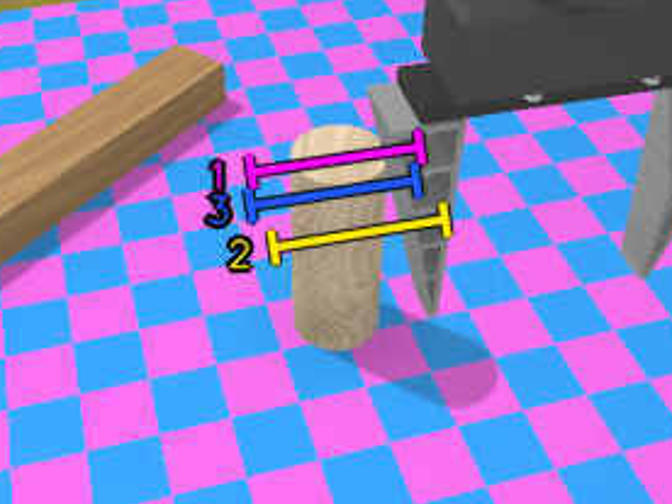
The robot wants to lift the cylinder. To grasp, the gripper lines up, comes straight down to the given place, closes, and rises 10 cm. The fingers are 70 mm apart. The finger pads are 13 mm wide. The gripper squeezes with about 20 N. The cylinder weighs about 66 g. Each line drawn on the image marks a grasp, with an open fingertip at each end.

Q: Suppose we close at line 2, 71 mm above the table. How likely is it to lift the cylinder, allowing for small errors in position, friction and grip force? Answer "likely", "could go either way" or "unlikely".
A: unlikely
